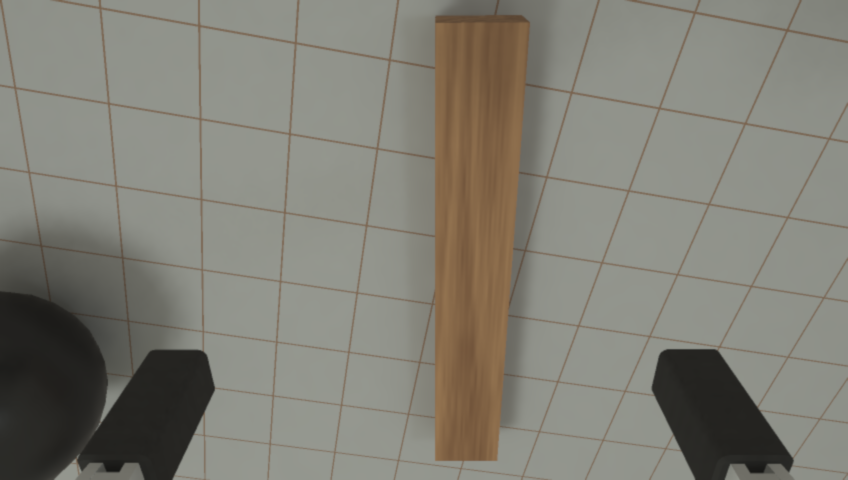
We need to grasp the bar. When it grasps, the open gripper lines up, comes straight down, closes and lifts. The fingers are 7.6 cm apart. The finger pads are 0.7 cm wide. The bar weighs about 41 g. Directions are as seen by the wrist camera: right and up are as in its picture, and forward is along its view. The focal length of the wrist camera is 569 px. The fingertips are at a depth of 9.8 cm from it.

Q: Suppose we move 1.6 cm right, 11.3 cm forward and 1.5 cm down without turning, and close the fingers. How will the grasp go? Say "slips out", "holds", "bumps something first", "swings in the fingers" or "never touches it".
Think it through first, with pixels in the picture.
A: Open fingertips: [369, 341] and [575, 340]
Their height above the table: 1.1 cm
Way in: clear.
The fingers overlap it by 0.5 cm from their tips.
Width at the pads: 2.4 cm
Once gripped, the pads press on it head-on.
Weight: about 41 g
Center of mass: [471, 274], 2.7 cm horizontally from the middle of where it's gripped
The pads can hold that.
Answer: holds
